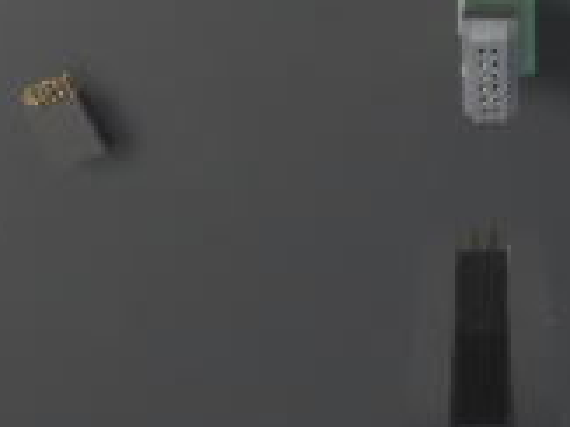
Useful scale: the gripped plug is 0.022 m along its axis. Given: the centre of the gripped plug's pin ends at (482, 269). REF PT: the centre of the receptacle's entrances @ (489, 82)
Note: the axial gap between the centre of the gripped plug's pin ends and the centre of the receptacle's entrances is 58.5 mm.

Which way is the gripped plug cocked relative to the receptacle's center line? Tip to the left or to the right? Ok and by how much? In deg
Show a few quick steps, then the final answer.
Tip at (482, 269)
20 mm back along its center line: (482, 370)
If it were straight, that would be at (477, 367)
The difference has a component of 5.2 px to the right
At about 8.39 px/mm, that's 5.2 / 8.39 = 0.6 mm
Its back end leans asin(0.6 / 20) = 2° that way, so its tip points to the left
=> 2 degrees left

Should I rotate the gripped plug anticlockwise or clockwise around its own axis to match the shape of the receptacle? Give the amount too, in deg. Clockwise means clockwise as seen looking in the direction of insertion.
1 degree anticlockwise

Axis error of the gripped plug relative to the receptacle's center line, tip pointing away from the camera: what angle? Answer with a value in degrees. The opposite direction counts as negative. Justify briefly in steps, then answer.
If it were straight, the gripped plug would be seen about 37° from end-on
It's seen about 38° from end-on
Its back end leans 38 - 37 = 1° further from the camera, so its tip points nearer to the camera
=> -1

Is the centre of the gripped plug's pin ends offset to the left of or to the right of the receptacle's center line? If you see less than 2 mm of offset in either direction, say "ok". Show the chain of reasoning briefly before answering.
Tip at (482, 269), receptacle at (489, 82)
Gap along the axis ≈ 58.5 mm
Pushed straight in, it lands at (491, 91)
Its miss has a component of 2.9 px to the right
Scale that way ≈ 5.06 px/mm
Offset = 2.9 / 5.06 = 0.6 mm
=> ok

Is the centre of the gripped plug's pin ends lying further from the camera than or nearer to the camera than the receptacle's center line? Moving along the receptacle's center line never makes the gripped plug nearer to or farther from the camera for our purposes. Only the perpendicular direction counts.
further
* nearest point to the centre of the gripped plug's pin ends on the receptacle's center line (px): (479, 256)
